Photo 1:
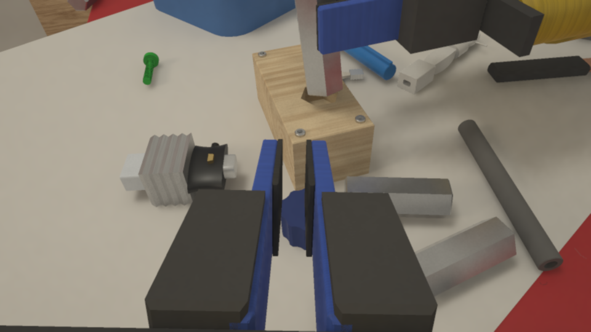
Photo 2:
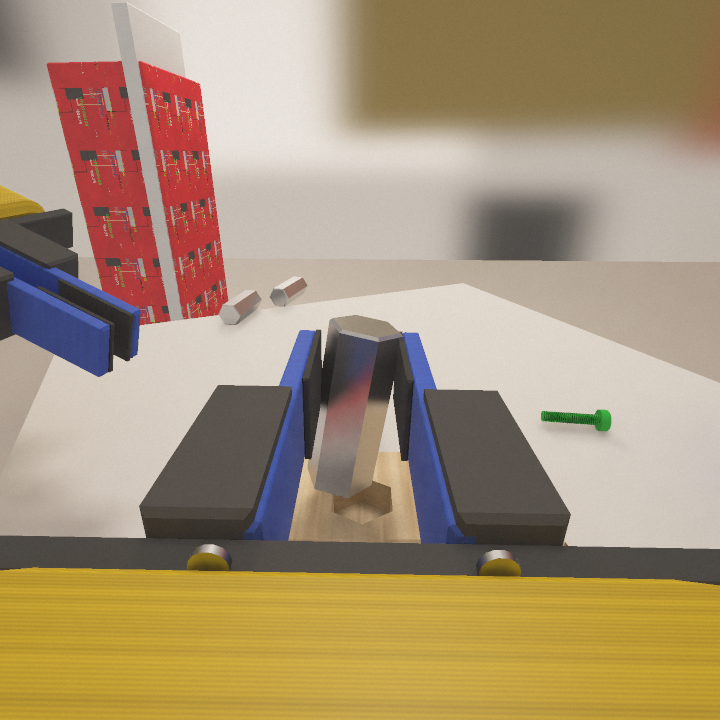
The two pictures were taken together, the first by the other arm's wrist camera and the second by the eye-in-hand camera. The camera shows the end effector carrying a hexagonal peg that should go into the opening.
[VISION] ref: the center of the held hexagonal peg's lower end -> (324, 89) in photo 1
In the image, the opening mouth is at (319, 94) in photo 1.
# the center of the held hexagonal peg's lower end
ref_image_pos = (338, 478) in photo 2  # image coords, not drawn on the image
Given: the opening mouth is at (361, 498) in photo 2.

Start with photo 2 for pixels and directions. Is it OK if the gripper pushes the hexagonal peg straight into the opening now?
Not yet. Tilt the hexagonal peg's upper end 10° left and 3° closer to the camera, pivoting on its bottom. Turn it 18° clockwise, as seen from its upper end. Shift the hexagonal peg 7.3 mm right. Then push it straight in.
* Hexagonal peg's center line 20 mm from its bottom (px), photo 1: (320, 52)
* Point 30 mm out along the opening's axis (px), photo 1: (319, 44)
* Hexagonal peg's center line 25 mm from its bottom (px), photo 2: (351, 407)
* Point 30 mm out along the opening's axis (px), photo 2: (361, 418)
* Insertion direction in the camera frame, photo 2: [0.01, 0.91, 0.41]
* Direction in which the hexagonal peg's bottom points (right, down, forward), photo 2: [-0.17, 0.92, 0.36]
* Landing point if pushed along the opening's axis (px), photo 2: (339, 498)
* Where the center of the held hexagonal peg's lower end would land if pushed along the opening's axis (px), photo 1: (324, 101)
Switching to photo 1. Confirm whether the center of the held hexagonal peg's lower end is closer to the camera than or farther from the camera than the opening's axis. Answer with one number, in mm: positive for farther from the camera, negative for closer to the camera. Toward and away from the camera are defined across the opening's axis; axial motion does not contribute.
-6.8
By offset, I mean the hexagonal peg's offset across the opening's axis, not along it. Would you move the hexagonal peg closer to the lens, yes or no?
No
